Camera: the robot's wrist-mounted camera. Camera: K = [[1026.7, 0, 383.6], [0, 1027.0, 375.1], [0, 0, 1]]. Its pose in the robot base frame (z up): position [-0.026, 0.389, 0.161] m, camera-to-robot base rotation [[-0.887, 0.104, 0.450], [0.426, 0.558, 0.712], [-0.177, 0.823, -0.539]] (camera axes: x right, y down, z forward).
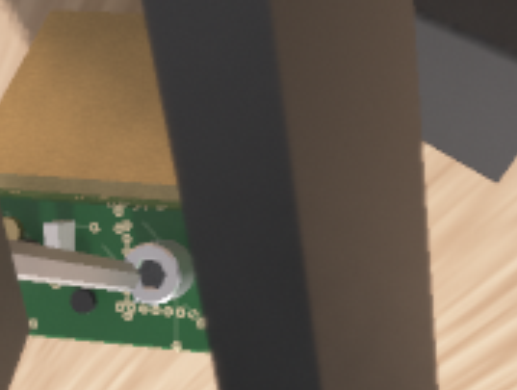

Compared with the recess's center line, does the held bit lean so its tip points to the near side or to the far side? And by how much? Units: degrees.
Far side, 6 deg
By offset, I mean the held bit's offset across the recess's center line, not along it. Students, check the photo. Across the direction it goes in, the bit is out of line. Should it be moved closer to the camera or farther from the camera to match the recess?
Farther
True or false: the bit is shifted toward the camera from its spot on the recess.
True
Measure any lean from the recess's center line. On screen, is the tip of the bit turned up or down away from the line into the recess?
down
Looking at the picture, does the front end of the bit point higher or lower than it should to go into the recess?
lower
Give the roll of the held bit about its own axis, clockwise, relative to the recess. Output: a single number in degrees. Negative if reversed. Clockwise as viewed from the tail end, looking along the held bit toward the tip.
-13
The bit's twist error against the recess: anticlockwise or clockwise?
The twist error is anticlockwise.
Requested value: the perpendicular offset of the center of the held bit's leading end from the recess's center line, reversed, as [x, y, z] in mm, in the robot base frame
[1.2, 0.4, 0.8]
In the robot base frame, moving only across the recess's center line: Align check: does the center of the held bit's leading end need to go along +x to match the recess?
Yes
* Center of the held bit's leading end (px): (127, 276)
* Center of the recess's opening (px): (150, 274)
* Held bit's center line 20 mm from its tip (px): (64, 267)
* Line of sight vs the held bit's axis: 23 deg
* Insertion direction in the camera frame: [0.19, -0.23, 0.95]
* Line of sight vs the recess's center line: 25 deg
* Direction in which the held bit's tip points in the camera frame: [0.15, -0.03, 0.99]
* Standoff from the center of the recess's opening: 11 mm
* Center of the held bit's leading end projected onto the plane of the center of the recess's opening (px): (156, 267)
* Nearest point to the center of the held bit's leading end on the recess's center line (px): (120, 284)
